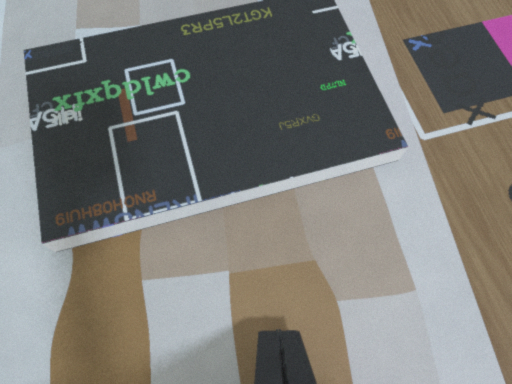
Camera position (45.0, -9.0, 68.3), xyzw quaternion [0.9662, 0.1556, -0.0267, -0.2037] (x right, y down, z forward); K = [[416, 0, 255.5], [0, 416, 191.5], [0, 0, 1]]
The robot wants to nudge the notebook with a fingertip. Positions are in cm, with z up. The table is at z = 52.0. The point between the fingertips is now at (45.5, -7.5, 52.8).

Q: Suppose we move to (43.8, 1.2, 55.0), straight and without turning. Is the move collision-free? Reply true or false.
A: true

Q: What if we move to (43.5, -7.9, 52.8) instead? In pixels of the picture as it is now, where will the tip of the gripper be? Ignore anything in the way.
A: (220, 328)

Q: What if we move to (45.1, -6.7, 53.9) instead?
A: (276, 307)

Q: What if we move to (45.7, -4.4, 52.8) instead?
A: (306, 256)
